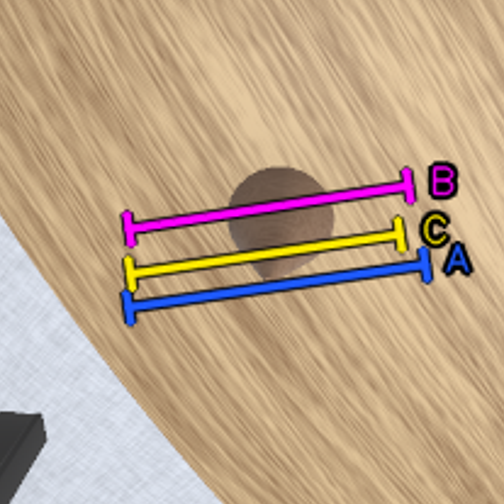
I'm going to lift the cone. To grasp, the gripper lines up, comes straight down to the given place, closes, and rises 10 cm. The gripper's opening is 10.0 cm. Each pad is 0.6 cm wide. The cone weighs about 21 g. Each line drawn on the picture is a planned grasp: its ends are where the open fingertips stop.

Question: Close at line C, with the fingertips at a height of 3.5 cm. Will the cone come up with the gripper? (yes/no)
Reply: yes
